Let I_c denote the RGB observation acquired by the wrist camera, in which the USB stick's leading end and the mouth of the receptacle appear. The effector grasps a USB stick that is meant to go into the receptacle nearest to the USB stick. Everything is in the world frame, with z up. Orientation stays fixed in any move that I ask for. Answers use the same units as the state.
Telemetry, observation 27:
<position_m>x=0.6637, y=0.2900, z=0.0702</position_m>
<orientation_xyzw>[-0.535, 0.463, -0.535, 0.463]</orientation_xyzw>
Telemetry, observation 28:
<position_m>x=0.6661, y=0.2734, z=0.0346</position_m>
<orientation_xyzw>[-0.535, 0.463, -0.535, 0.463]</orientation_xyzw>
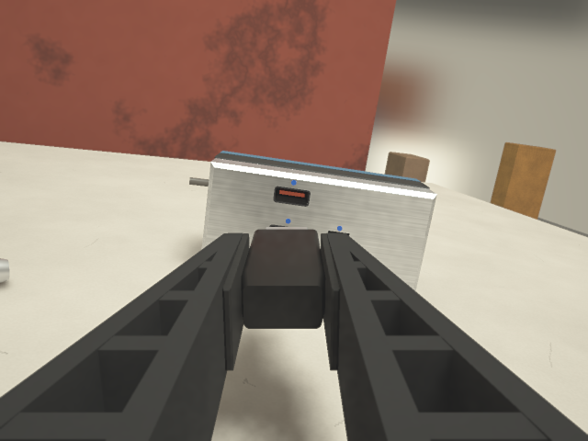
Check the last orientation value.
[-0.535, 0.463, -0.535, 0.463]

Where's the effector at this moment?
x=0.6661, y=0.2734, z=0.0346
